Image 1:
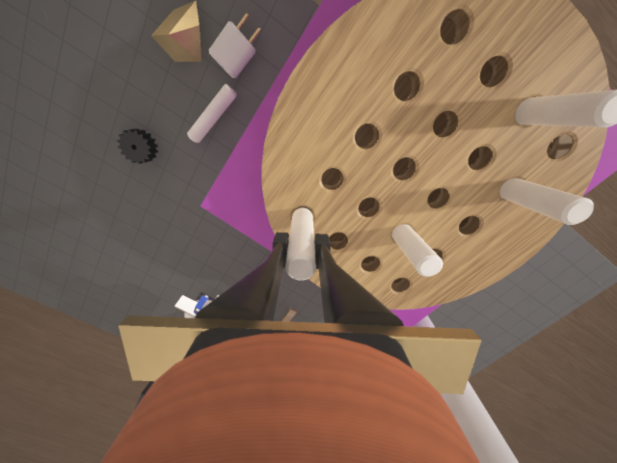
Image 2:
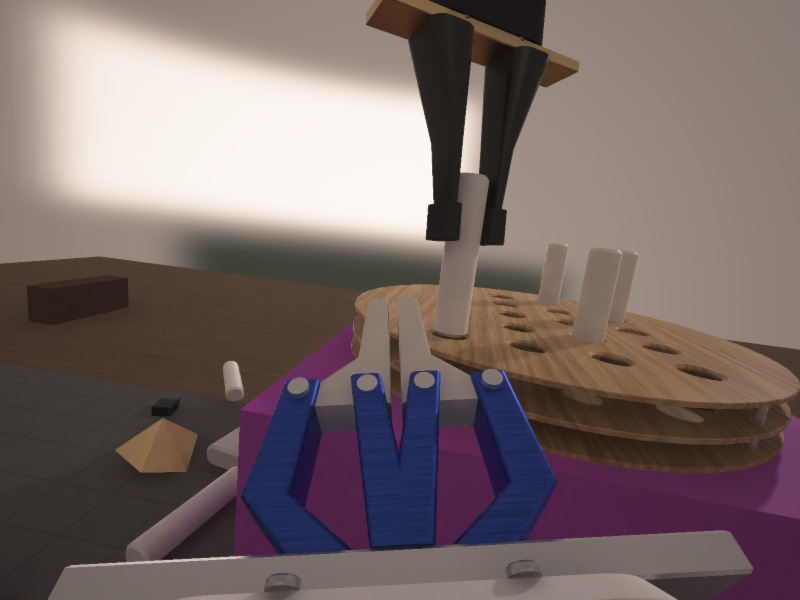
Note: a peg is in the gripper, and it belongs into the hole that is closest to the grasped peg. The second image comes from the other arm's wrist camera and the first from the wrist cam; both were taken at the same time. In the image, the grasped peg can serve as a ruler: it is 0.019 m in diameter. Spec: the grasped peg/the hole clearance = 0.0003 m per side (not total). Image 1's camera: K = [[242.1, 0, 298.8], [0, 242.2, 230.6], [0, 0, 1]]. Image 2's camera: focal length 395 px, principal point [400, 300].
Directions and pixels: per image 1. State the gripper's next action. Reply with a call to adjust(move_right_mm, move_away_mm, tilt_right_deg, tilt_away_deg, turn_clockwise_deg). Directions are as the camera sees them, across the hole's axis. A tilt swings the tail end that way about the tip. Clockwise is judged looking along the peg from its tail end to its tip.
adjust(0.0, 0.0, 0, 0, 0)
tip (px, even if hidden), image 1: [302, 216]
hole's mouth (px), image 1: [302, 216]
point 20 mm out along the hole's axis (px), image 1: [302, 225]
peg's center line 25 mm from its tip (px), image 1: [302, 227]
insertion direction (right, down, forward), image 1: [0.03, -0.42, 0.91]
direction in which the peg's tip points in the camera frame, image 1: [0.03, -0.42, 0.91]
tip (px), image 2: [449, 333]
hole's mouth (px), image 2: [449, 333]
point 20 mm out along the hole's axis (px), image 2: [454, 299]
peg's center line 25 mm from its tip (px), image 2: [455, 290]
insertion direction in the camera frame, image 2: [-0.11, 0.98, 0.18]
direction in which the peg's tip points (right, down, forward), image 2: [-0.11, 0.98, 0.18]
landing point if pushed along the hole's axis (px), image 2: [449, 333]
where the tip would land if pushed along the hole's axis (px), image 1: [302, 216]
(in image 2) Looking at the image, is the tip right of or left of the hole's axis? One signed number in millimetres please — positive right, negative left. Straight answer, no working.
0
